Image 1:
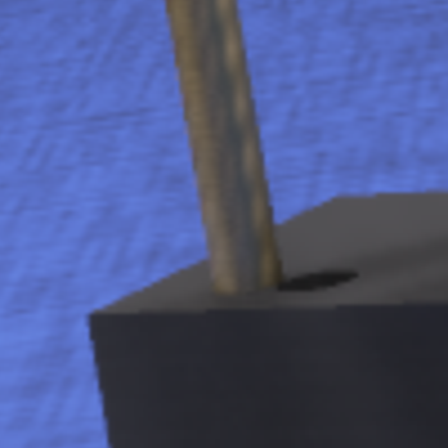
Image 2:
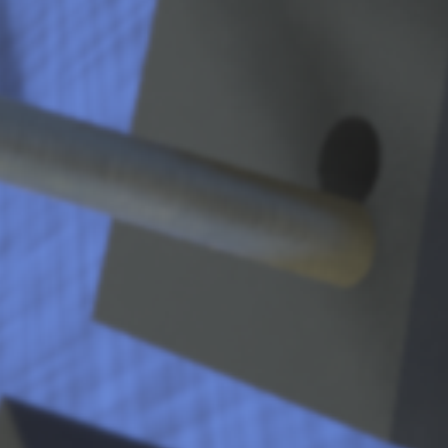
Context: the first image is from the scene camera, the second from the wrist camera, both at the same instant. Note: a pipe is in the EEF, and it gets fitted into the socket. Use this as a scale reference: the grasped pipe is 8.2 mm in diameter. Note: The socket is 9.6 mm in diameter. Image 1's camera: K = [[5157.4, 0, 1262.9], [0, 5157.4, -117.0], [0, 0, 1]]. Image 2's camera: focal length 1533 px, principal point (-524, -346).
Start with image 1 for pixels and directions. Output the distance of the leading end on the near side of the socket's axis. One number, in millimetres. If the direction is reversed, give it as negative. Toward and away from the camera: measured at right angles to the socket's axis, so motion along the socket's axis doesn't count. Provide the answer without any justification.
-2.5
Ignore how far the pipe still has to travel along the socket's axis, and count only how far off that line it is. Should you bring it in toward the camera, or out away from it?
In toward the camera
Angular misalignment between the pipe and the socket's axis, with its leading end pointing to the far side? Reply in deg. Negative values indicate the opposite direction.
-2
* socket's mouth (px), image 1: (317, 281)
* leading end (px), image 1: (249, 285)
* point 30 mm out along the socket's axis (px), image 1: (276, 29)
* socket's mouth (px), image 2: (348, 162)
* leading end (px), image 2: (347, 243)
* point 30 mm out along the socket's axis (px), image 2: (66, 69)
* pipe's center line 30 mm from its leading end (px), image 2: (52, 154)
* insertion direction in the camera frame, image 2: [0.95, 0.32, 0.02]
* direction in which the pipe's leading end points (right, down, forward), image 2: [0.96, 0.29, -0.01]
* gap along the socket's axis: 0.3 mm
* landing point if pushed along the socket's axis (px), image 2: (350, 244)
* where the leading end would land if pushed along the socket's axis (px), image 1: (249, 288)
